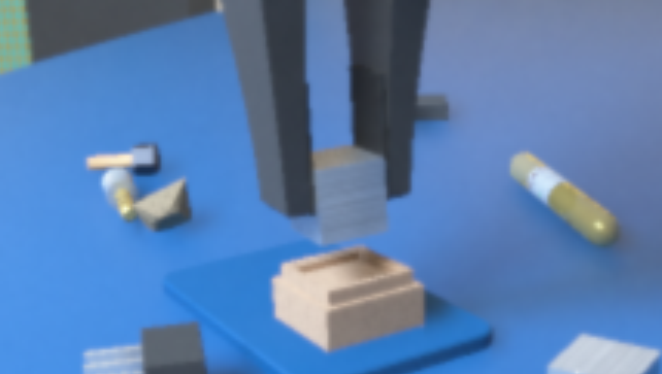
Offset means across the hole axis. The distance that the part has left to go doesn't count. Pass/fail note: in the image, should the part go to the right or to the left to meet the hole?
To the right

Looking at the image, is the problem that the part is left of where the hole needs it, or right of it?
It's left of it.
